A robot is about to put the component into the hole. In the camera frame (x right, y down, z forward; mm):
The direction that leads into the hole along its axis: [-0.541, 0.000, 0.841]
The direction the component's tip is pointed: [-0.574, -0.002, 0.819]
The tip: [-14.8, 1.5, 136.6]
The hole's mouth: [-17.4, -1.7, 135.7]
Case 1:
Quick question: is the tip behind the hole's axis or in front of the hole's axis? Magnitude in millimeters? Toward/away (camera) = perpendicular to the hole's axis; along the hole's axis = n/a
Behind, 3 mm
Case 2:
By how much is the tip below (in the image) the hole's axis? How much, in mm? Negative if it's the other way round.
3
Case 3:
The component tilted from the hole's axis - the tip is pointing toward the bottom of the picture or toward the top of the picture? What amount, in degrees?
0°
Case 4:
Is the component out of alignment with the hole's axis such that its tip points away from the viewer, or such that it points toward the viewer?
Toward
